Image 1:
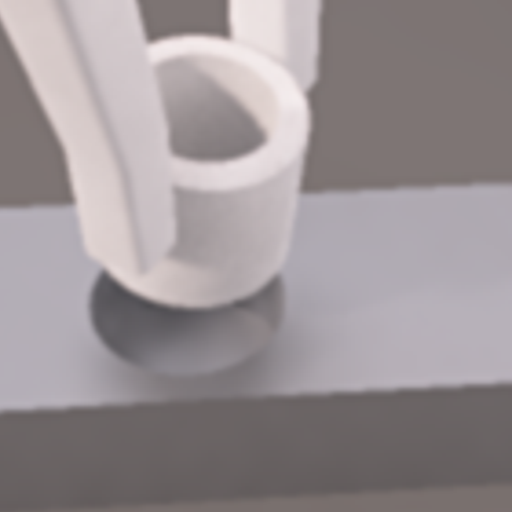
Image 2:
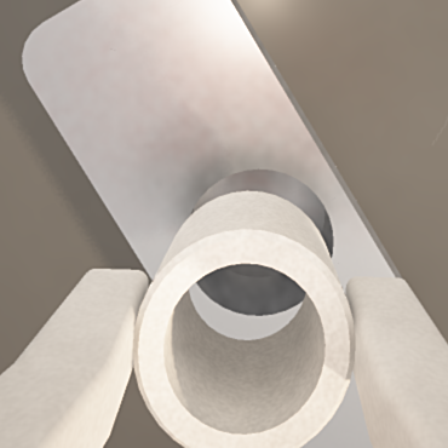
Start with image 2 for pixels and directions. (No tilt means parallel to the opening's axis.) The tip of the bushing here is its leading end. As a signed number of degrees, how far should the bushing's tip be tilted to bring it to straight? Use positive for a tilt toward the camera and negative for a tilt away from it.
+9°
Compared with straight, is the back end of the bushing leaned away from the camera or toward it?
Toward the camera
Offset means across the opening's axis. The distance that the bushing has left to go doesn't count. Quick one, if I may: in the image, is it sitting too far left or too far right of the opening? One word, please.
left
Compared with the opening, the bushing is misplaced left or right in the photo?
Left
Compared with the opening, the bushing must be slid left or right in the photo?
Right
